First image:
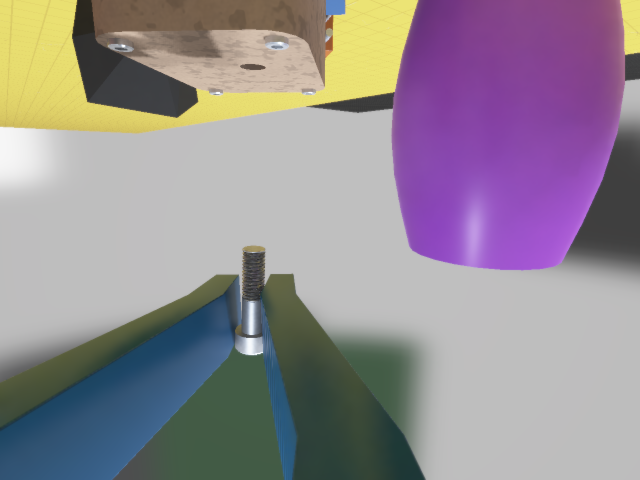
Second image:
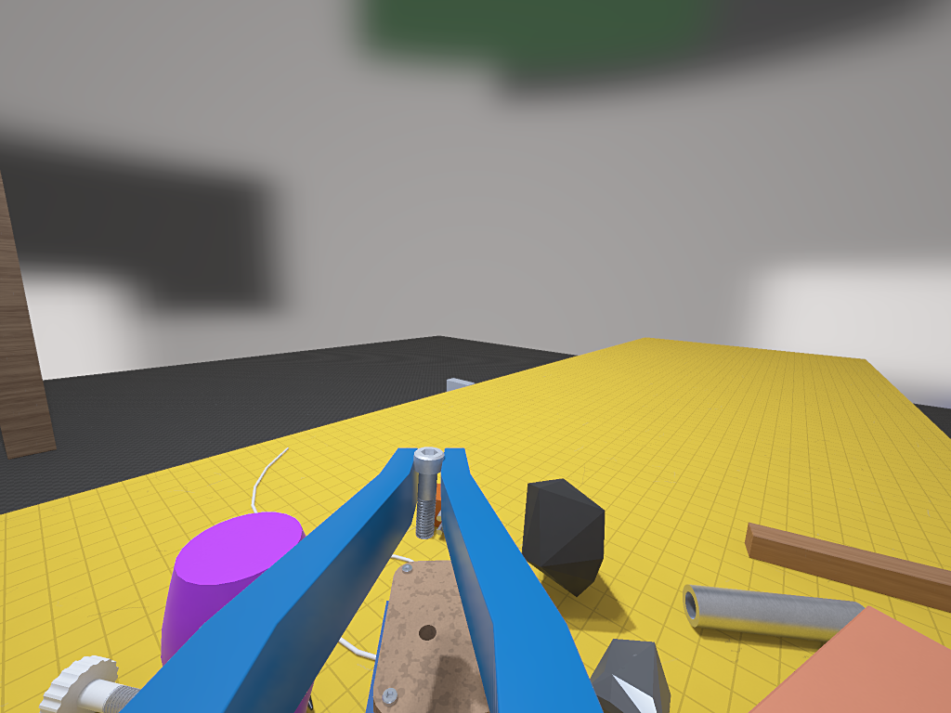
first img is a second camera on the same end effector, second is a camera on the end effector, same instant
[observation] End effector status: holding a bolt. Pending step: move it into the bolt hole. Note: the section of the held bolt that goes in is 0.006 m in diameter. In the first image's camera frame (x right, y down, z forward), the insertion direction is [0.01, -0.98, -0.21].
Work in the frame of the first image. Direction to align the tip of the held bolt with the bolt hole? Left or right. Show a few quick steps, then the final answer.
Tip at (254, 248), bolt hole at (252, 67)
Gap along the axis ≈ 44.3 mm
Pushed straight in, it lands at (248, 60)
Its miss has a component of 3.8 px left
Scale that way ≈ 4.28 px/mm
Offset = 3.8 / 4.28 = 0.9 mm
So: right
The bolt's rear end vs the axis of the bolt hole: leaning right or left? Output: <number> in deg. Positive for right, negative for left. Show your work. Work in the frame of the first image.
Tip at (254, 248)
20 mm back along its center line: (252, 320)
If it were straight, that would be at (256, 321)
The difference has a component of 3.2 px left
At about 3.82 px/mm, that's 3.2 / 3.82 = 0.8 mm
Its rear end leans asin(0.8 / 20) = 2° that way, so its tip points right
So: -2
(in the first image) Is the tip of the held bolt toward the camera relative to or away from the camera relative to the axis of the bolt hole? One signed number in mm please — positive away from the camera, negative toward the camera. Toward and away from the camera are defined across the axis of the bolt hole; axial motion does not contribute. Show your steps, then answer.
The first image: tip at (254, 248), bolt hole at (252, 67)
The second image: tip at (424, 534), bolt hole at (427, 632)
Let g be the gap along the axis, d the offset away from the first image's camera, and s the offset to the right in the first image
s ≈ -0.9 mm
In the first image it looks 41.9 mm out along the axis: 0.98 g + 0.21 d = 41.9
In the second image it looks 25.7 mm out along the axis: 0.69 g + 0.69 d + 0.21 s = 25.7
Solving: g = 44.2 mm, d = -6.7 mm
So: -6.7
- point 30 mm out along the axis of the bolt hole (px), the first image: (255, 189)
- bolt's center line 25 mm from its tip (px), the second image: (428, 460)
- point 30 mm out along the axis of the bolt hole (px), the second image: (427, 559)
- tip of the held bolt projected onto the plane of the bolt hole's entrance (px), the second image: (424, 649)
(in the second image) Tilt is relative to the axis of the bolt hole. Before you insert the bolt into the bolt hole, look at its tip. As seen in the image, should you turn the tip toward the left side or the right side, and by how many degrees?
The right side, 3 degrees
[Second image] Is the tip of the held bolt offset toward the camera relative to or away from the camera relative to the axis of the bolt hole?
toward
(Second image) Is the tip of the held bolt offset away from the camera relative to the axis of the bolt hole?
no
